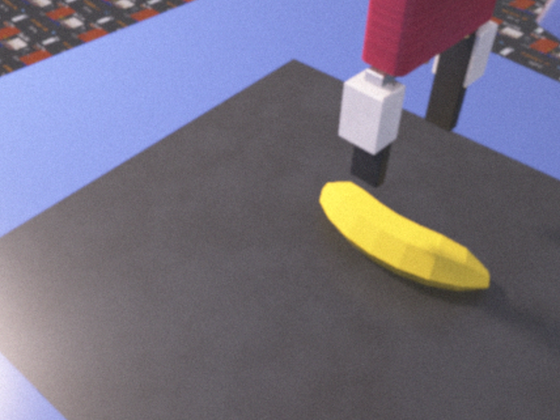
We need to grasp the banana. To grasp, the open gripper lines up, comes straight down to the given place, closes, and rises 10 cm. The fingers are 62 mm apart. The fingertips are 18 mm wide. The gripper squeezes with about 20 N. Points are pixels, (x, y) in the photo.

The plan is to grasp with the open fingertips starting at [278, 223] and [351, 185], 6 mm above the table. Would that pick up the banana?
Yes.
